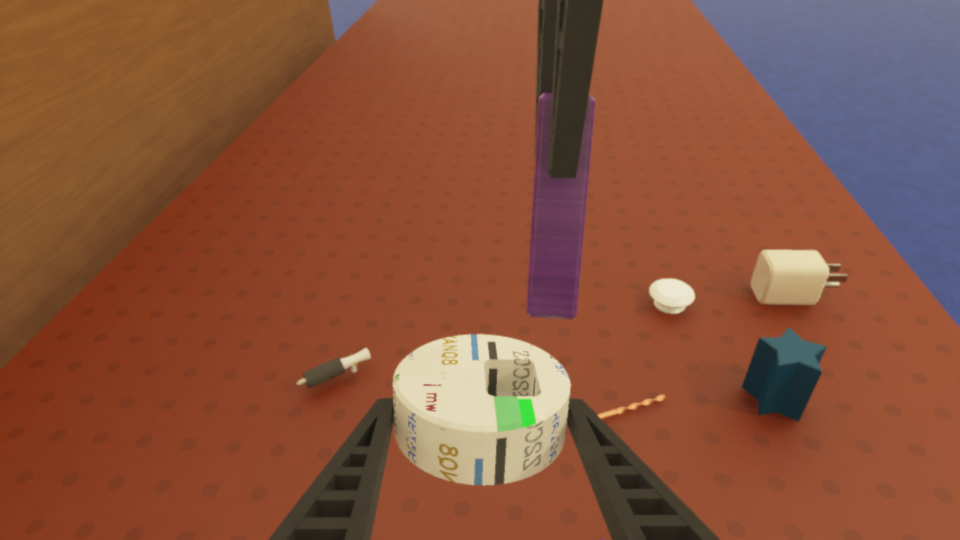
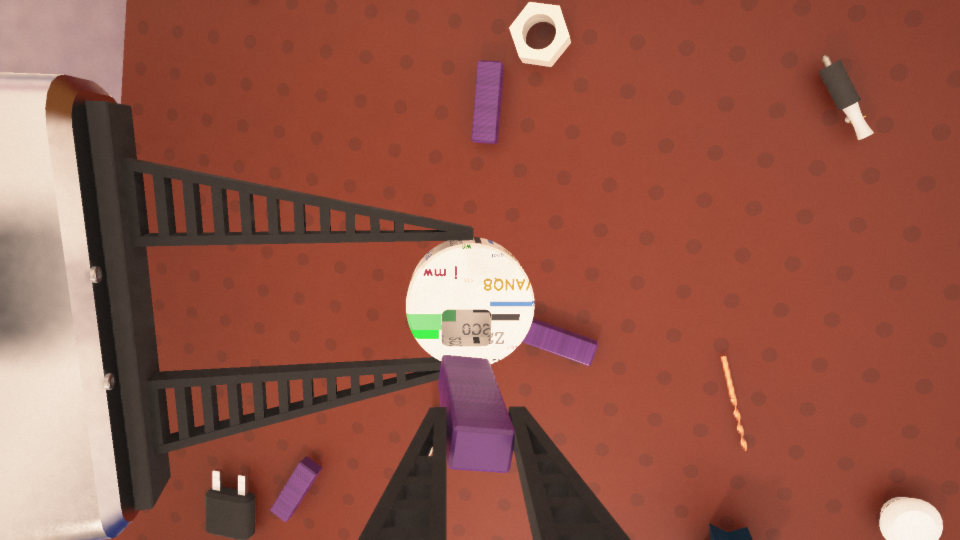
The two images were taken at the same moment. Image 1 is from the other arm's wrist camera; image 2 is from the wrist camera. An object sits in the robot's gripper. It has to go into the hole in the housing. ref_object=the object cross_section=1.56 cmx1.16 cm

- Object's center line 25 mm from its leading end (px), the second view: (471, 406)

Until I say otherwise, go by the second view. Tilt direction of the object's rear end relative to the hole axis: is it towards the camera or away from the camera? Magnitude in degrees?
0.5 degrees away

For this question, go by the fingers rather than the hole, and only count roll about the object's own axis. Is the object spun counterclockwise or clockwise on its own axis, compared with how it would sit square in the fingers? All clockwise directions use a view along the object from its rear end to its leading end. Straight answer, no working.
Clockwise
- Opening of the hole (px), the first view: (511, 377)

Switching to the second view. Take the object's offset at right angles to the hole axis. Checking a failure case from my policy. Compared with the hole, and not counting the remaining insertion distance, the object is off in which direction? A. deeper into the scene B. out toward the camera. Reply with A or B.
A

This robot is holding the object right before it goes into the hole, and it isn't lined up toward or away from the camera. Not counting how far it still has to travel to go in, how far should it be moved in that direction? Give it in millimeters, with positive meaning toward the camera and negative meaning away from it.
+8.2 mm
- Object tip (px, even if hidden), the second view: (463, 372)
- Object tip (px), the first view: (550, 307)
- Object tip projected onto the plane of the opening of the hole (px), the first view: (544, 380)
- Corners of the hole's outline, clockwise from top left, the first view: (483, 359), (533, 359), (542, 396), (486, 396)
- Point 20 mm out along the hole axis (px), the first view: (515, 307)
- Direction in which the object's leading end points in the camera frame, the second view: [-0.12, -0.21, 0.97]
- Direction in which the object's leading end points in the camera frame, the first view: [-0.03, 0.95, 0.30]
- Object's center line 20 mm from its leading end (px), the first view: (556, 228)
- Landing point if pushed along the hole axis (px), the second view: (461, 350)
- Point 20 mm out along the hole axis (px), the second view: (468, 347)
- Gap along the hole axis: 20.8 mm
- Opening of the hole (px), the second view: (466, 328)
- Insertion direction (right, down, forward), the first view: [-0.03, 0.93, 0.36]

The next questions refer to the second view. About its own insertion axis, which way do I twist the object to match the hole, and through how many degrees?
Counterclockwise, through 7.5 degrees.

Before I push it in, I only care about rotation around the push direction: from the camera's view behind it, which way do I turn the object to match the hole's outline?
Counterclockwise

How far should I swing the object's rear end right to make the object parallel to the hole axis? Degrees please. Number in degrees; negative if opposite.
-3.6
